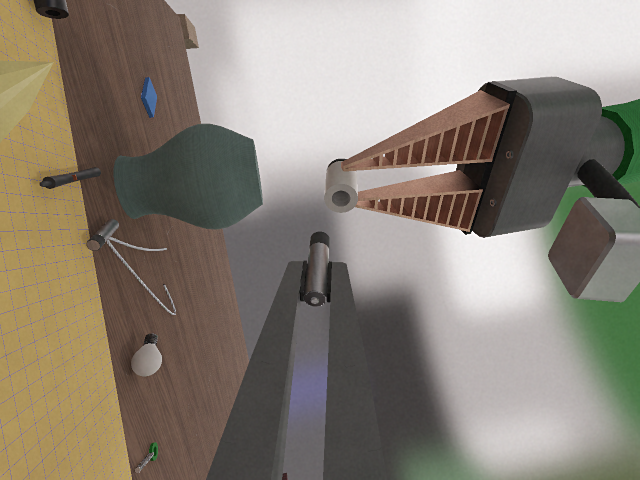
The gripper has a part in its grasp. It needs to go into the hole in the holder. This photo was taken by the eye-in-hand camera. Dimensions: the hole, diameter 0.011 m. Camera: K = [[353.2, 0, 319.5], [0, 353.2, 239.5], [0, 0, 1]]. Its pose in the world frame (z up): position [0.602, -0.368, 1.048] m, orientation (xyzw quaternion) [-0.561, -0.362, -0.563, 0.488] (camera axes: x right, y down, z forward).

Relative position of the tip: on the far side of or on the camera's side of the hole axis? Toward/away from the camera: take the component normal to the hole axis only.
far side

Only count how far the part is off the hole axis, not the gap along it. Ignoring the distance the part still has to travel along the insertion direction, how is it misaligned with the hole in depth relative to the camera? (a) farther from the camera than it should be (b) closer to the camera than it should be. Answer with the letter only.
a

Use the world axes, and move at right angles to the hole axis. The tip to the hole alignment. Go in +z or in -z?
+z

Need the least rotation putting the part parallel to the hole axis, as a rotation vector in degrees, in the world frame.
[0, 0, 0]

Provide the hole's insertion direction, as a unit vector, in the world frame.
[-0.37, 0.90, 0.22]

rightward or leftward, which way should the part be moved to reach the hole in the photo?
rightward

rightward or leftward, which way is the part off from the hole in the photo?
leftward

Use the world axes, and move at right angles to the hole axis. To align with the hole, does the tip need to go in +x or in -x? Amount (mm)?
-x, 7.1 mm
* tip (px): (320, 238)
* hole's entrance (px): (341, 198)
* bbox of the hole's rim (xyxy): [331, 190, 350, 206]
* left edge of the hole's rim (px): (331, 198)
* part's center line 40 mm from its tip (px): (315, 292)
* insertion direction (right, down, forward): [0.05, -0.62, 0.78]
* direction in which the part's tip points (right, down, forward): [0.05, -0.62, 0.78]
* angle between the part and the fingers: 2 deg
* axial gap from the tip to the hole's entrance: 26.9 mm
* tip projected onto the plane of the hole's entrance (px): (322, 211)
